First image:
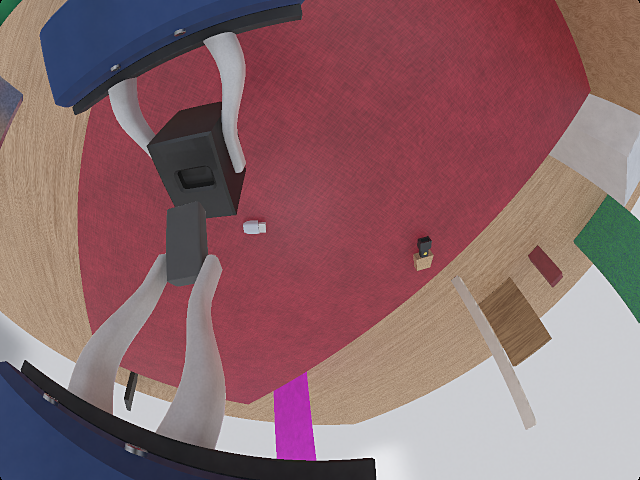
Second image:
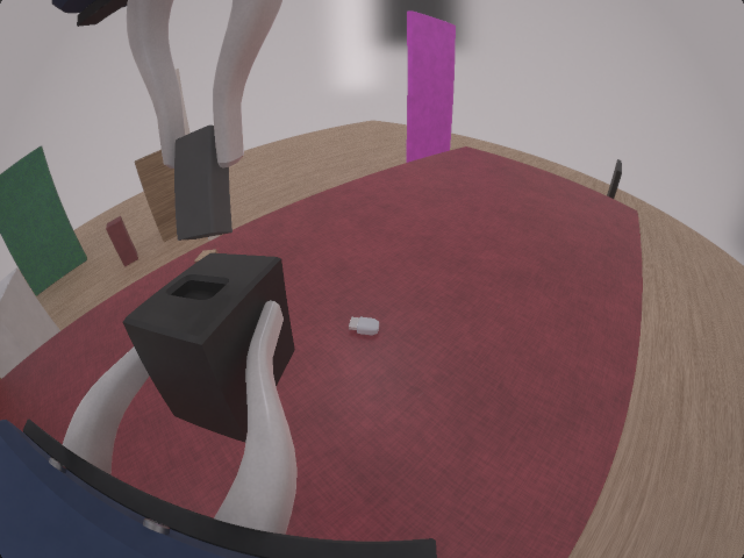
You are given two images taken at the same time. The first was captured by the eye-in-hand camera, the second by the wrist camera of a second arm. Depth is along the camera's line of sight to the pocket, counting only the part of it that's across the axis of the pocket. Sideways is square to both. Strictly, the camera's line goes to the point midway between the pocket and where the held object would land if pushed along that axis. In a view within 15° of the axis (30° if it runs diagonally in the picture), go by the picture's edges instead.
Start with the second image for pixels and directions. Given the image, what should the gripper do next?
Swing the held block's back end 6° left and 19° towards the camera, pivoting on its leading end. Shift the held block 6.1 mm left and 2.7 mm towards the camera. Then guide it straight in.
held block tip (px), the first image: [186, 210]
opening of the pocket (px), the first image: [194, 180]
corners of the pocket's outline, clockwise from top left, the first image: [175, 173], [208, 167], [214, 186], [183, 191]
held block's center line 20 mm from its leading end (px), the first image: [187, 251]
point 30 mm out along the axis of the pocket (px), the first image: [176, 226]
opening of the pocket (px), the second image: [196, 286]
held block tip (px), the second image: [204, 236]
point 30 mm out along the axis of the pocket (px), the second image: [177, 190]
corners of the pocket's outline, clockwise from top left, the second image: [167, 291], [187, 275], [227, 280], [207, 298]
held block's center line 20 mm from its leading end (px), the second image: [201, 173]
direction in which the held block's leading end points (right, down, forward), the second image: [0.09, 0.99, 0.15]
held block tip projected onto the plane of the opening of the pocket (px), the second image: [213, 277]
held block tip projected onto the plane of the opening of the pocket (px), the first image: [194, 190]
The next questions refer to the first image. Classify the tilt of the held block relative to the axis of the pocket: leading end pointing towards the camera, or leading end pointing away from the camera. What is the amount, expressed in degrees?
9° towards
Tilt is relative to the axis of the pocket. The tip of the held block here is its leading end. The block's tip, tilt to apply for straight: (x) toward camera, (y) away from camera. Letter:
y
